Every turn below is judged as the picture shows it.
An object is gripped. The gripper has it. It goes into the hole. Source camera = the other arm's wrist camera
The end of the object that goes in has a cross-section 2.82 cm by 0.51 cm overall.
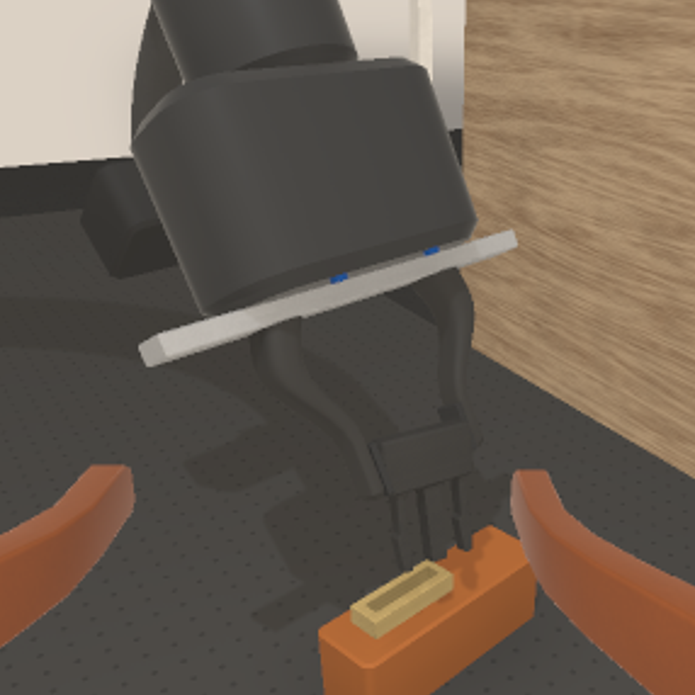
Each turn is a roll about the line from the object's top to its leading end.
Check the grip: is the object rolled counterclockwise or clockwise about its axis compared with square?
Clockwise
